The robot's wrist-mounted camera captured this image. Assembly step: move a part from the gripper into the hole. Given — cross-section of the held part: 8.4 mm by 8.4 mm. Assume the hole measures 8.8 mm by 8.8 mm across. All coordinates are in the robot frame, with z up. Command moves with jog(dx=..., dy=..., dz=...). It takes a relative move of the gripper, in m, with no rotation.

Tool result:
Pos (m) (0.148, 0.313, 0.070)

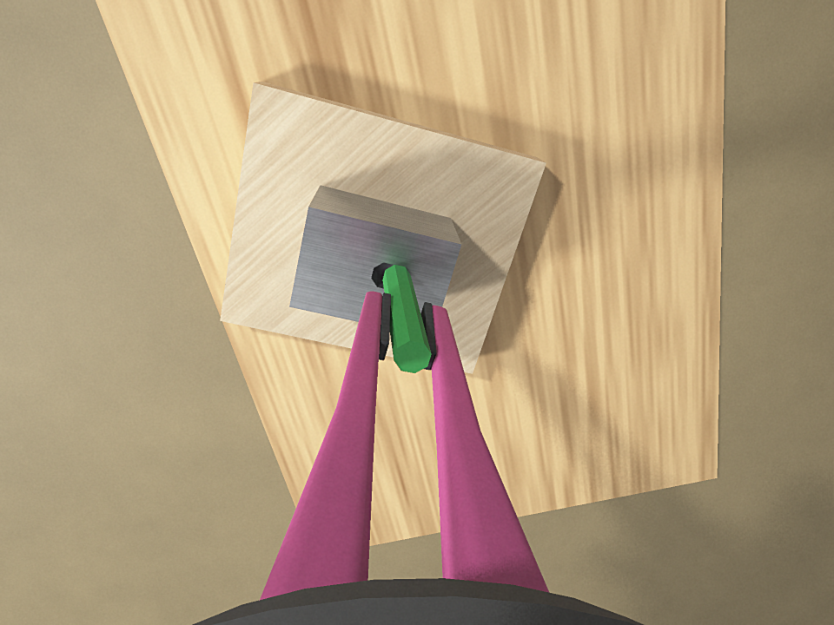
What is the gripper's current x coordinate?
0.148

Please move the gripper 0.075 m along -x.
jog(dx=-0.075, dy=0.000, dz=0.000)
